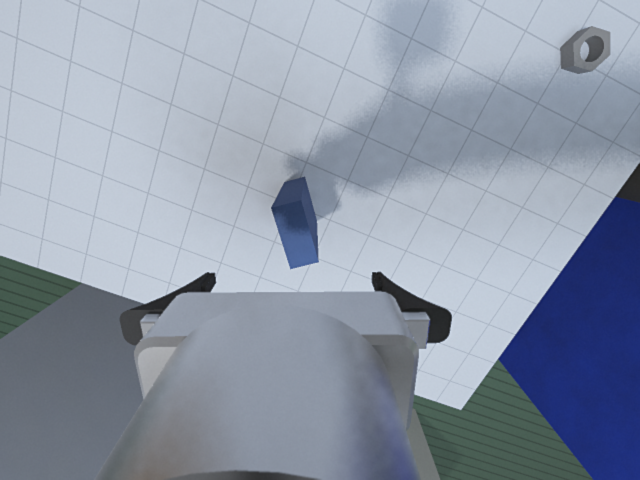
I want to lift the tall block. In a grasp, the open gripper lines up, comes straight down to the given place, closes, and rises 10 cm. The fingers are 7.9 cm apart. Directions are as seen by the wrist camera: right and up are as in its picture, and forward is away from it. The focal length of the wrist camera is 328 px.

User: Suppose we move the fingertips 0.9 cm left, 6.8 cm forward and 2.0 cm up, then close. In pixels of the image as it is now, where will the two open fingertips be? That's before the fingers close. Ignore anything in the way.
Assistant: (233, 238) and (344, 238)

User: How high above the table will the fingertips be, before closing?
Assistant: 12.1 cm

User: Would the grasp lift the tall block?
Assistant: No
